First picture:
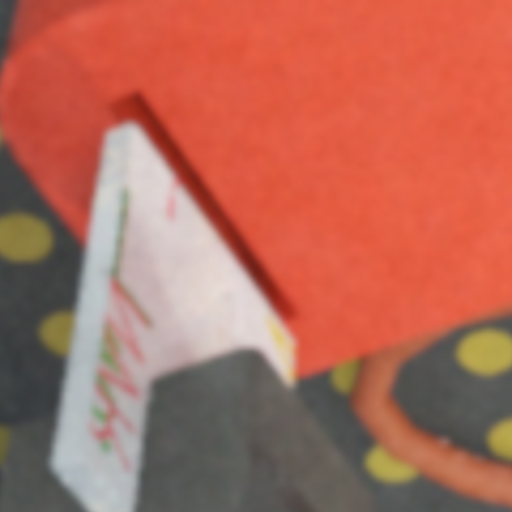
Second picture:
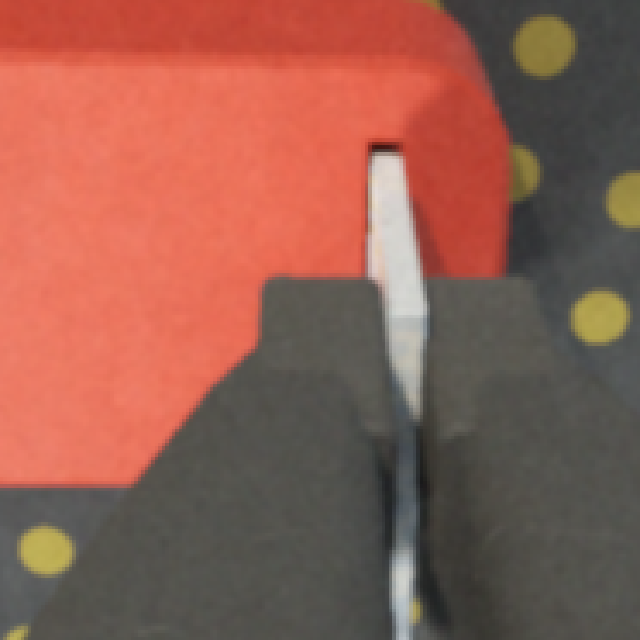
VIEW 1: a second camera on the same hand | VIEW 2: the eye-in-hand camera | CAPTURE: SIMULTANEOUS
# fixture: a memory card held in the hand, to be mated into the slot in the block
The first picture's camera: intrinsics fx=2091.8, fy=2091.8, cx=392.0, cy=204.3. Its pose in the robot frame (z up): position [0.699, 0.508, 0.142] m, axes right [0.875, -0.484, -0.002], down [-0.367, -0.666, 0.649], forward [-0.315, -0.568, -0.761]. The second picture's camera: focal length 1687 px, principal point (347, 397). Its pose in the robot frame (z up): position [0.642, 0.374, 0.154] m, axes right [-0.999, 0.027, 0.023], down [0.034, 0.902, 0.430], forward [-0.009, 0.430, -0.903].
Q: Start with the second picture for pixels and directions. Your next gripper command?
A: It's lined up and straight, so push it straight in.
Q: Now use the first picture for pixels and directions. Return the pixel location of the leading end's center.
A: (204, 241)
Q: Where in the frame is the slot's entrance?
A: (207, 215)
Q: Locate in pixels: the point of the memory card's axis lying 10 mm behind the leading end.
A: (195, 335)
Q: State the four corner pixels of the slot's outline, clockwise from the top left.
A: (104, 103), (139, 89), (301, 317), (268, 328)
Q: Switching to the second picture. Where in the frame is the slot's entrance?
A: (380, 285)
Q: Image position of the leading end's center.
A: (381, 298)
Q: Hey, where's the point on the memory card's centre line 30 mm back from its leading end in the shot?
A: (399, 470)
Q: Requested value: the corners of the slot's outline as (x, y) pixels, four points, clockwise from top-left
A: (366, 140), (403, 140), (392, 420), (358, 420)
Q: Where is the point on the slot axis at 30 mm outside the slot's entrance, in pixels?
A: (398, 451)
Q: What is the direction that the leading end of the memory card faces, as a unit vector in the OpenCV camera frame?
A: [-0.02, -0.43, 0.90]
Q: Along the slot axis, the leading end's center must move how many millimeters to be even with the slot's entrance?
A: 2.9 mm
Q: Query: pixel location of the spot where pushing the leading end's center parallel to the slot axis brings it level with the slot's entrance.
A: (380, 285)
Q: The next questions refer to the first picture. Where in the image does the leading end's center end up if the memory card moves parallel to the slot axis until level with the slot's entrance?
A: (207, 215)
